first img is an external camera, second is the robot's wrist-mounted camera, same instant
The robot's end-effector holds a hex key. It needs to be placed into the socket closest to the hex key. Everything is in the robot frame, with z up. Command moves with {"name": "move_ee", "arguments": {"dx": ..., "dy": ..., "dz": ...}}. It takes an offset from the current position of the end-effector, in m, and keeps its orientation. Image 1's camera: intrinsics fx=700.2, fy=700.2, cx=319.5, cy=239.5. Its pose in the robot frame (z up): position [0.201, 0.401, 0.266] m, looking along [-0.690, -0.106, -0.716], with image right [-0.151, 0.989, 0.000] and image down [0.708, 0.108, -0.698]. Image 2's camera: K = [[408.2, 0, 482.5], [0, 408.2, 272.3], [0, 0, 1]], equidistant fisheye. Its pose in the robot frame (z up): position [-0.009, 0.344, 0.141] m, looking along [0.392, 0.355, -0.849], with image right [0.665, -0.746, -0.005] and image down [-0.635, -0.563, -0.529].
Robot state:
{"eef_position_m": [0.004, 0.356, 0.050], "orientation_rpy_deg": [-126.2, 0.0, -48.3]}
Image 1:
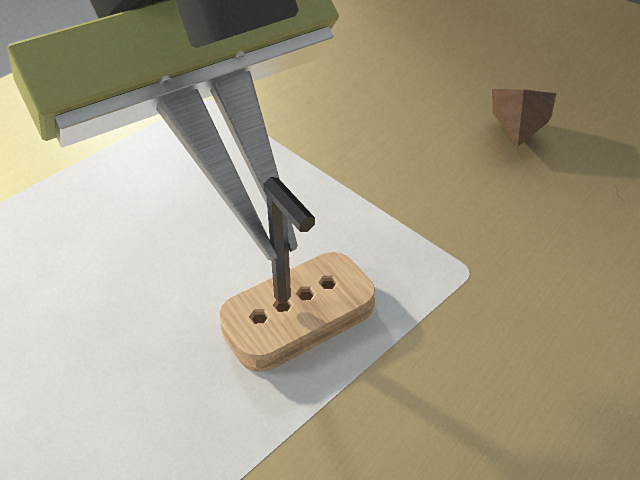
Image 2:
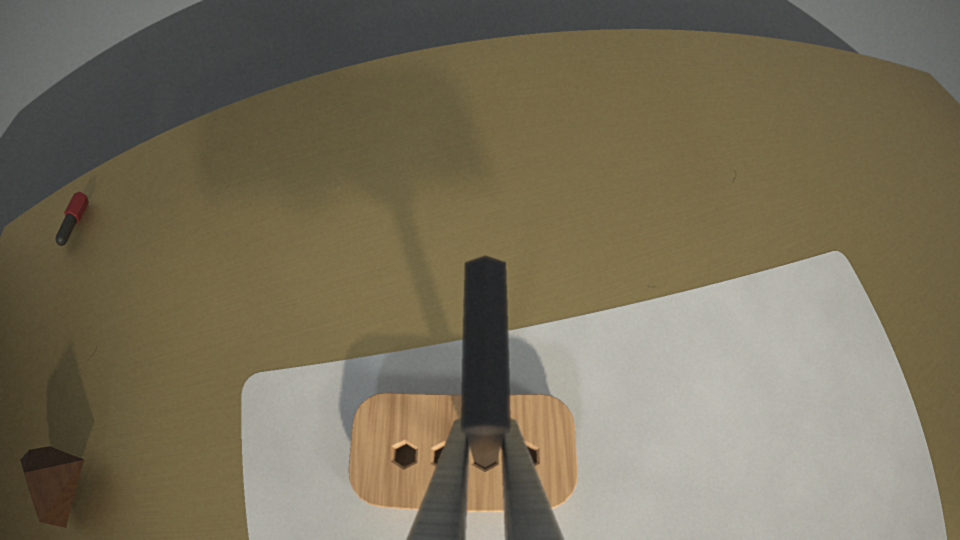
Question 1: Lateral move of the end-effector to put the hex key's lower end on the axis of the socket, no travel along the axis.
{"name": "move_ee", "arguments": {"dx": 0.000, "dy": 0.000, "dz": 0.000}}
